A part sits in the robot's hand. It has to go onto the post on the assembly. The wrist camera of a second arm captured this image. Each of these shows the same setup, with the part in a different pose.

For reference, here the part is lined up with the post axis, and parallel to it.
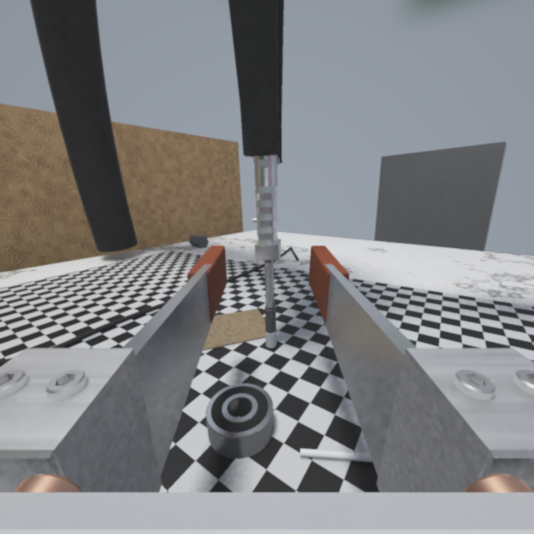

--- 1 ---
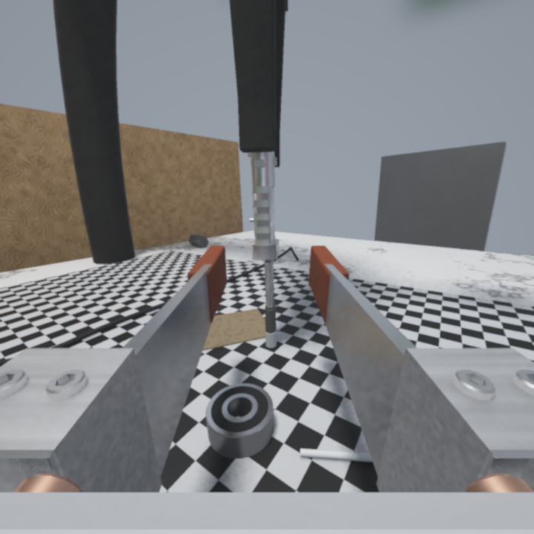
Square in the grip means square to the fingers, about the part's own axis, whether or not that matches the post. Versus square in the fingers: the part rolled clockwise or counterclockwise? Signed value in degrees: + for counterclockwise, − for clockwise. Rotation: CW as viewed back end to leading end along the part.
0
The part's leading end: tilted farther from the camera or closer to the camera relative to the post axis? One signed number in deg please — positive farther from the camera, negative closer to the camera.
0
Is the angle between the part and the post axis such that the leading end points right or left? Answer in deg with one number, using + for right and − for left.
0
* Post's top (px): (268, 259)
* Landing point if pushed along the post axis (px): (266, 259)
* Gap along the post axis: 2.1 mm

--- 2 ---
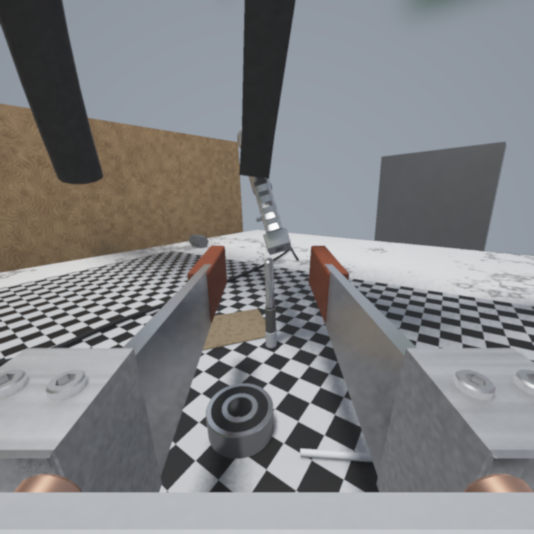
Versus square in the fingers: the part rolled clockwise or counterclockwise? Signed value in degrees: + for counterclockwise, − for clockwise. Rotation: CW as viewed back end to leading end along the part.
7
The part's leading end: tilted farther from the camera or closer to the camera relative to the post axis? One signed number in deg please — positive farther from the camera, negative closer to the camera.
-25
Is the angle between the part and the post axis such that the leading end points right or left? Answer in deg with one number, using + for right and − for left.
14
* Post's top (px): (268, 259)
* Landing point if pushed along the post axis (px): (279, 258)
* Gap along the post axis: 6.2 mm

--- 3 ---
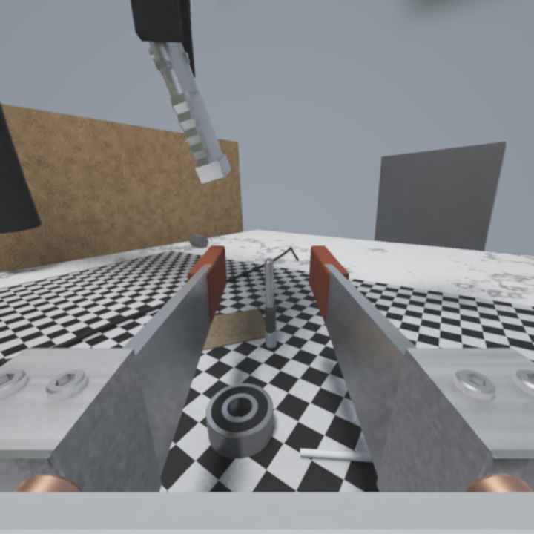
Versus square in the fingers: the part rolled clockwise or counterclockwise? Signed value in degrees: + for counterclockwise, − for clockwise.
-14
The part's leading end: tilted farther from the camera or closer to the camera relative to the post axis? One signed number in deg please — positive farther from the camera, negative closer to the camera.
14
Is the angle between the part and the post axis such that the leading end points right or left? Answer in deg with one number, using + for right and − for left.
16
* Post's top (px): (268, 259)
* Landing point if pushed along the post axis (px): (223, 259)
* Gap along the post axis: 49.4 mm

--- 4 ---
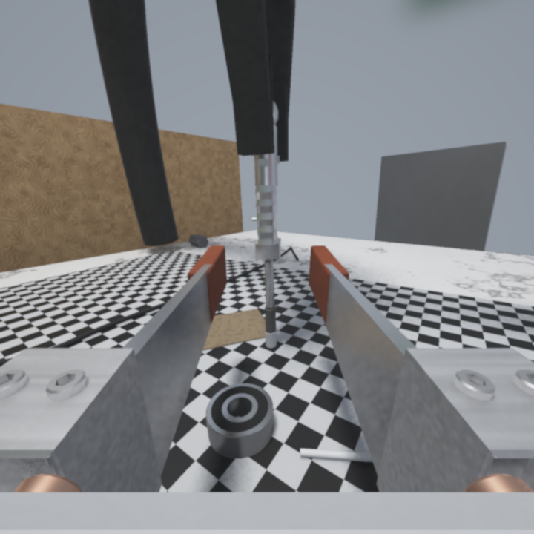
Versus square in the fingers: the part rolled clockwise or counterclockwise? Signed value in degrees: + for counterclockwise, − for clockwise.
11
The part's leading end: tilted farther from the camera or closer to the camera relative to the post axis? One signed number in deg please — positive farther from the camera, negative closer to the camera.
0
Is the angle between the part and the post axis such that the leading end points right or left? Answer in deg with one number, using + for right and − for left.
0
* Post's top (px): (268, 259)
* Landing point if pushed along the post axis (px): (269, 259)
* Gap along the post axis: 2.6 mm
